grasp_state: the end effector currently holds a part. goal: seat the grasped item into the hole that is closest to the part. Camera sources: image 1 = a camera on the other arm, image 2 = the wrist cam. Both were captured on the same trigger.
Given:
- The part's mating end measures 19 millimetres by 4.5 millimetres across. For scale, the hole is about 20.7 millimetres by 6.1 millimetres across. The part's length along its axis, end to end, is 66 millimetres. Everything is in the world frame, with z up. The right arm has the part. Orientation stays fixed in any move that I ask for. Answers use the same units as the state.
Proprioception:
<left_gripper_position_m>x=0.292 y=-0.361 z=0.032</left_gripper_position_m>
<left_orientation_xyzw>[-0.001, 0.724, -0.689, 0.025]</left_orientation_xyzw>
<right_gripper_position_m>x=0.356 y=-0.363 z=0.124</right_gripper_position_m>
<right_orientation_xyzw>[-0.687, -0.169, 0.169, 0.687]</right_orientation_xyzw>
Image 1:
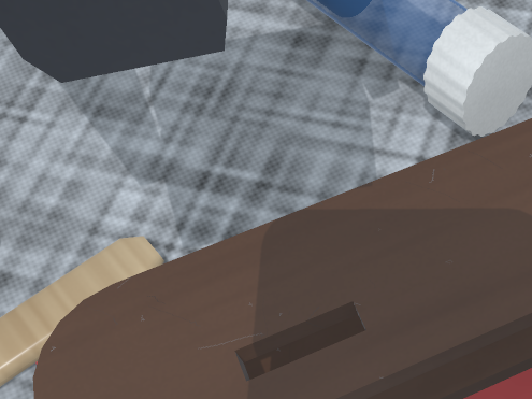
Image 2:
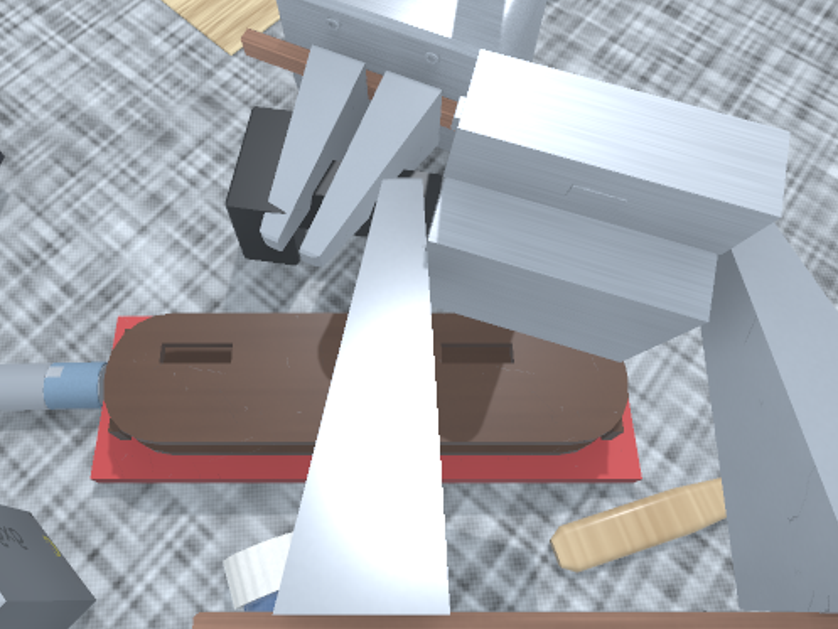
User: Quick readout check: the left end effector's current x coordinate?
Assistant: 0.292

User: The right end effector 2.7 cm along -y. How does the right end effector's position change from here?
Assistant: x=0.000 y=-0.027 z=0.000

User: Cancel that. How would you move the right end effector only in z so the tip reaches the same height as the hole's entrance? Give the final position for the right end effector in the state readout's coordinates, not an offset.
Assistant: x=0.356 y=-0.363 z=0.066
